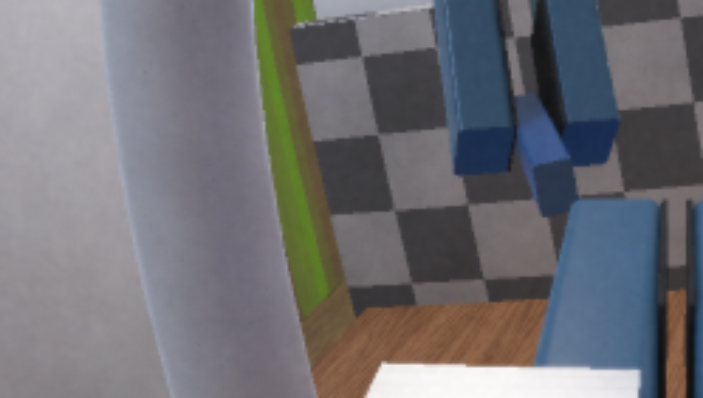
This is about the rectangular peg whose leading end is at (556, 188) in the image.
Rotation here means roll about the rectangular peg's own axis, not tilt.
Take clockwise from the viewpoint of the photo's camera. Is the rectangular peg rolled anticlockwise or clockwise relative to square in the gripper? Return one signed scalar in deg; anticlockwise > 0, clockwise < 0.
8.6
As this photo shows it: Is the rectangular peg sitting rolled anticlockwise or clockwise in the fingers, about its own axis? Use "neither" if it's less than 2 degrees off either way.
Anticlockwise
